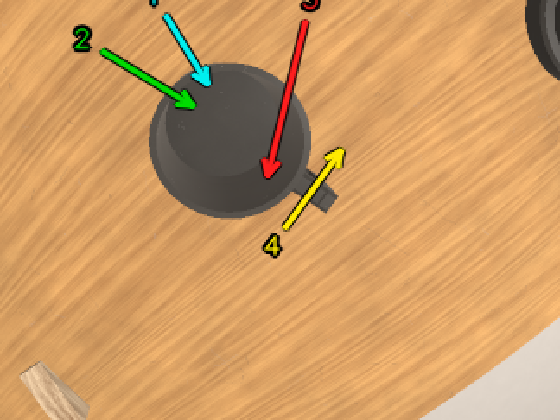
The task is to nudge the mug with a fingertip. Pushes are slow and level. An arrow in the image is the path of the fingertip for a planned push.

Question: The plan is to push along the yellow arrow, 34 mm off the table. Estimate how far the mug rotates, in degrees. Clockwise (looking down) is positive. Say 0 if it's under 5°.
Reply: -34

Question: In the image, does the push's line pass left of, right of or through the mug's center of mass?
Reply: Right of it

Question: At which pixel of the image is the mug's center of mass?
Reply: (234, 135)

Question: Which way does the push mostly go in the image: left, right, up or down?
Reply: up

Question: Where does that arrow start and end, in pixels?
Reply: From (285, 227) to (340, 150)
